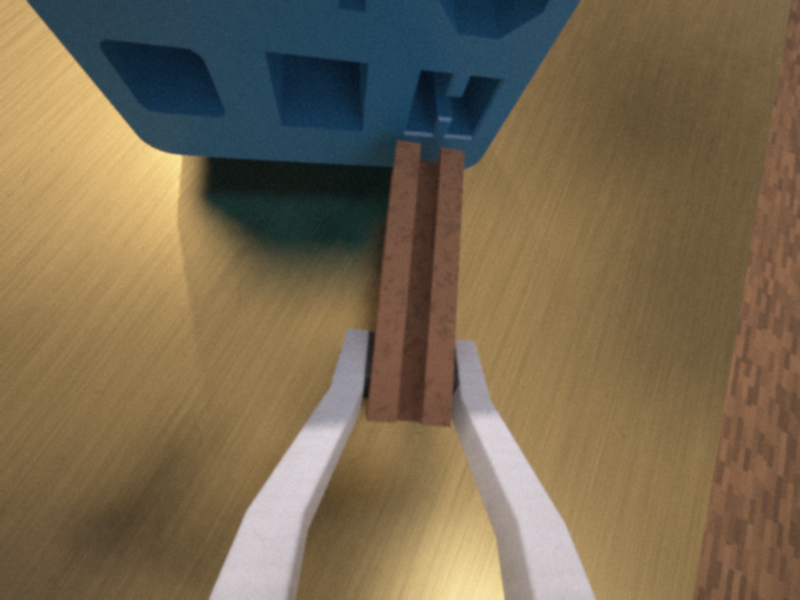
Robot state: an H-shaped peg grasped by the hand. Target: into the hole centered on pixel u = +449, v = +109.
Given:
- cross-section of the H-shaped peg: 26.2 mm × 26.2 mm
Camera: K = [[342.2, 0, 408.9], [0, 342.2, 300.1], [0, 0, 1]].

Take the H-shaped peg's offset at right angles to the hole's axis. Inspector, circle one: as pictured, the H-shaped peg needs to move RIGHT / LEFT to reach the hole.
Right
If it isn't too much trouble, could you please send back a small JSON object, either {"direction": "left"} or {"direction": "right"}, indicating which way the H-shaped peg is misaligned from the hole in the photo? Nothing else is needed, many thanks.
{"direction": "left"}
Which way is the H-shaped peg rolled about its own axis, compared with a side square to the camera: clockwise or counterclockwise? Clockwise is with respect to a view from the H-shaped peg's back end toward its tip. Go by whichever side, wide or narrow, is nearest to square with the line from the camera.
Clockwise
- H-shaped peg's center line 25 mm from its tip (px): [420, 221]
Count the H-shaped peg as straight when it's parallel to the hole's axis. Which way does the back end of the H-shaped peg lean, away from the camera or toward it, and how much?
Toward the camera, 3 degrees.
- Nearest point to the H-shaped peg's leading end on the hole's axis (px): [452, 134]
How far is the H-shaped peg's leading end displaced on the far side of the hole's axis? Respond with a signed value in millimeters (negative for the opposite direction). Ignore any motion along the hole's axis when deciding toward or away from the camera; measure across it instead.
17.1
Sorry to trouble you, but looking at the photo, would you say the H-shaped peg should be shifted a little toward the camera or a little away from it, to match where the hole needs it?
toward
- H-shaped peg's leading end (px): [425, 166]
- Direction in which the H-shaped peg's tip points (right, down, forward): [0.08, -0.97, 0.25]
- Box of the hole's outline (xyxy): [405, 73, 501, 137]
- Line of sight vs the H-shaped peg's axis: 54°
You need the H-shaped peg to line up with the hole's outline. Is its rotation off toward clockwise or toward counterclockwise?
It's off toward counterclockwise.
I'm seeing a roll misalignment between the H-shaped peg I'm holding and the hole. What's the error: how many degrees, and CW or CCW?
3° CCW
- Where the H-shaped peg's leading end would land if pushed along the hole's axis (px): [423, 144]
